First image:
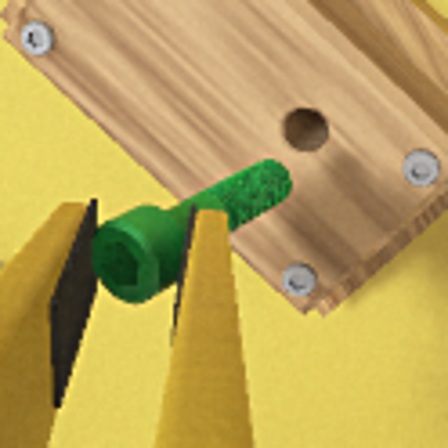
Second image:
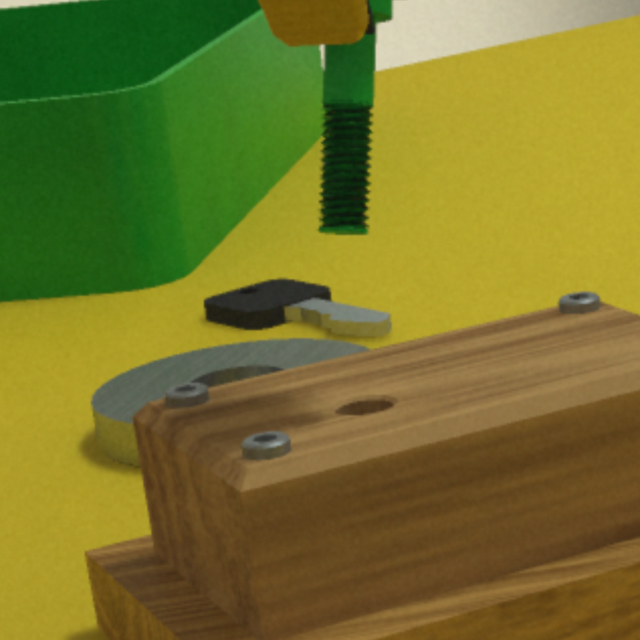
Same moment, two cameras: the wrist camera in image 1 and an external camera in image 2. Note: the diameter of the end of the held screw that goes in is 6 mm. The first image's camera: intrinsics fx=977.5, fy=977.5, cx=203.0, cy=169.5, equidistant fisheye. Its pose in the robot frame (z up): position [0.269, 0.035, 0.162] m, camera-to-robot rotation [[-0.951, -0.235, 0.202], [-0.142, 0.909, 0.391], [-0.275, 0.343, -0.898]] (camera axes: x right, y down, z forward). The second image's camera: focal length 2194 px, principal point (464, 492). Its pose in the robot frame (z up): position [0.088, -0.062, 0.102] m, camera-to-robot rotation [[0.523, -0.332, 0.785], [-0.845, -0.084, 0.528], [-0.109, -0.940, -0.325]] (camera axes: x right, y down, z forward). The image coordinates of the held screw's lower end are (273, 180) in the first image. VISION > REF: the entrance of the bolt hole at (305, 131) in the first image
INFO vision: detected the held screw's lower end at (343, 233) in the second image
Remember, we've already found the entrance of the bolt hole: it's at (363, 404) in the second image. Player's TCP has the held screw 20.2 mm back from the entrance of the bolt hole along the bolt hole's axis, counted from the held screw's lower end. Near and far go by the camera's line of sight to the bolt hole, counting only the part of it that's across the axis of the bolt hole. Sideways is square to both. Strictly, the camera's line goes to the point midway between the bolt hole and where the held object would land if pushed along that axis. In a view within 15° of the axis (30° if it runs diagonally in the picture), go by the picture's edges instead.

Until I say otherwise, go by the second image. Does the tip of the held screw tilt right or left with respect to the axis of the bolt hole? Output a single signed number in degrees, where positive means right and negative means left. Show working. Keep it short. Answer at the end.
Tip at (343, 233)
20 mm back along its center line: (349, 54)
If it were straight, that would be at (320, 55)
The difference has a component of 29.6 px right
At about 8.97 px/mm, that's 29.6 / 8.97 = 3.3 mm
Its back end leans asin(3.3 / 20) = 9° that way, so its tip points left
Answer: -9
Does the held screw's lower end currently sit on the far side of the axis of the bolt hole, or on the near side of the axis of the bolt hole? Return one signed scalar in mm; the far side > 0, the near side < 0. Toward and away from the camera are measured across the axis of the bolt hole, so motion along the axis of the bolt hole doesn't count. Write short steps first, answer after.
The second image: tip at (343, 233), bolt hole at (363, 404)
The first image: tip at (273, 180), bolt hole at (305, 131)
Let g be the gap along the axis, d the offset away from the second image's camera, and s the offset to the right in the second image
s ≈ 0.2 mm
In the second image it looks 19.5 mm out along the axis: 0.96 g + 0.28 d = 19.5
In the first image it looks 7.4 mm out along the axis: 0.36 g + 0.76 d - 0.54 s = 7.4
Solving: g = 20.2 mm, d = 0.3 mm
Answer: 0.3
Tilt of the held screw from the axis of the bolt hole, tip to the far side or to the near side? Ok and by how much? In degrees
17° to the near side
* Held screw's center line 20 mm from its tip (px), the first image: (178, 232)
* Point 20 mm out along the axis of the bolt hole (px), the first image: (276, 180)
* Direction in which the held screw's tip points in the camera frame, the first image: [0.57, -0.28, 0.77]
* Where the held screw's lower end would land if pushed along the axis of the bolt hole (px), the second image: (365, 403)
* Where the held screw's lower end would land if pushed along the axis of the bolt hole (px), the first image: (302, 131)
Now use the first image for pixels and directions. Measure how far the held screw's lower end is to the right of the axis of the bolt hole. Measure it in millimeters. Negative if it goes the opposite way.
-0.4
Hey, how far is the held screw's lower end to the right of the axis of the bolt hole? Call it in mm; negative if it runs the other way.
-0.4
